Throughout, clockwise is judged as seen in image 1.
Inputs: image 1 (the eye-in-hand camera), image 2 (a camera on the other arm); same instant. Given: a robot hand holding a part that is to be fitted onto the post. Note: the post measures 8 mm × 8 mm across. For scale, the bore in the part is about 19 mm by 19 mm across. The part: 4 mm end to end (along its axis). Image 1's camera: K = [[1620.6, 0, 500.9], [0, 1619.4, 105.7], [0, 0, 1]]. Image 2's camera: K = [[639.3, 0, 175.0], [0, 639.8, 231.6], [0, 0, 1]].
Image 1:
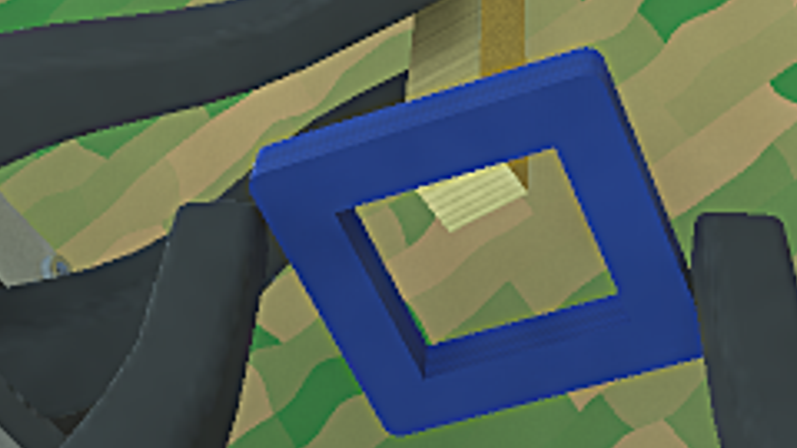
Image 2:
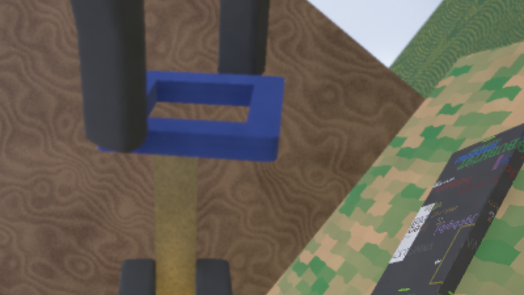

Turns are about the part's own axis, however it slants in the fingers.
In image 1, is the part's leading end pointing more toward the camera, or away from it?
Away

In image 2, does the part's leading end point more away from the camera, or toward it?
Away

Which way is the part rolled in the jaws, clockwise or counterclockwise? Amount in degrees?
22° counterclockwise
